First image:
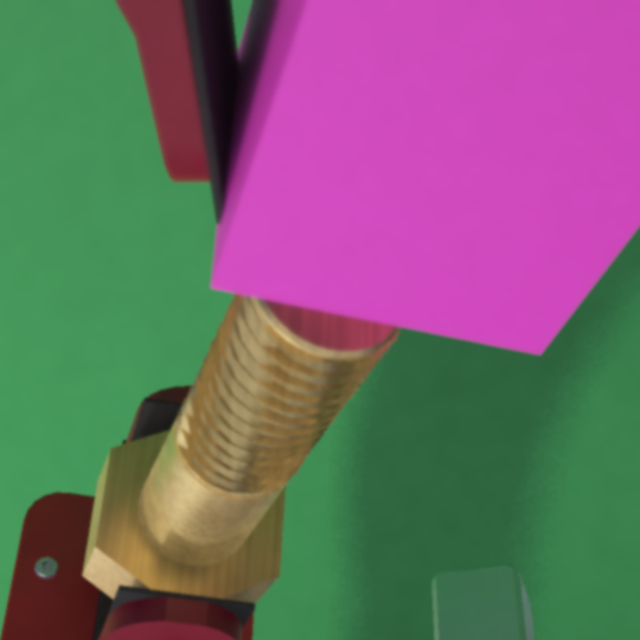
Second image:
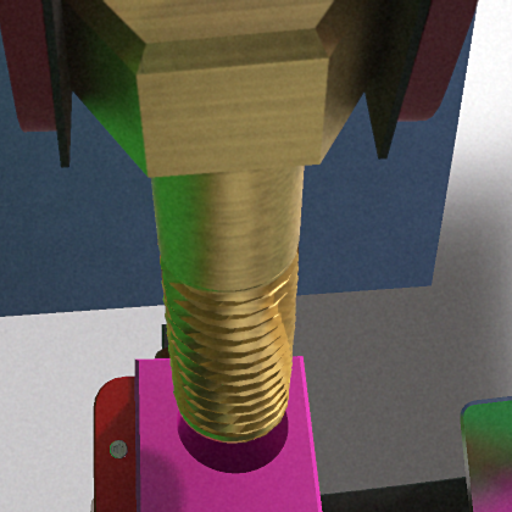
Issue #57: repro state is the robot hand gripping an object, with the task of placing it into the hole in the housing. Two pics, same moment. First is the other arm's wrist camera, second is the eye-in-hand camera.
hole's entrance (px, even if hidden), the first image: (351, 216)
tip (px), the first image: (331, 285)
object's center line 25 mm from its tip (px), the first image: (271, 385)
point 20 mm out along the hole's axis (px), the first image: (302, 324)
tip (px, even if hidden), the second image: (231, 395)
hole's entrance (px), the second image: (232, 422)
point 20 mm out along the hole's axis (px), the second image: (240, 366)
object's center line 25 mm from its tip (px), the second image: (229, 309)
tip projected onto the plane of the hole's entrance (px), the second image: (226, 430)
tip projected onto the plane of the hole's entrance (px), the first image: (366, 212)
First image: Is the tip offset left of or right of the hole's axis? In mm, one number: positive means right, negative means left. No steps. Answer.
1.2
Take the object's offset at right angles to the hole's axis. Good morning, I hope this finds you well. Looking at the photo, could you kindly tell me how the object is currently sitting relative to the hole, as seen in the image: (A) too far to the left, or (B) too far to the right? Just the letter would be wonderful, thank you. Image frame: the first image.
B
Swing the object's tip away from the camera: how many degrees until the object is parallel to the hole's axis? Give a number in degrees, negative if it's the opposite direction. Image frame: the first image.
3.3
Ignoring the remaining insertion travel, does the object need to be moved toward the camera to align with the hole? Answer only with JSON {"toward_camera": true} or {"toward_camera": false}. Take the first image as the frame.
{"toward_camera": true}
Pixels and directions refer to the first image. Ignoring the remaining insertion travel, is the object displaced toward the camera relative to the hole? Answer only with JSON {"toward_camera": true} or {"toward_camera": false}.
{"toward_camera": false}
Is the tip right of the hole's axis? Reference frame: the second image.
no
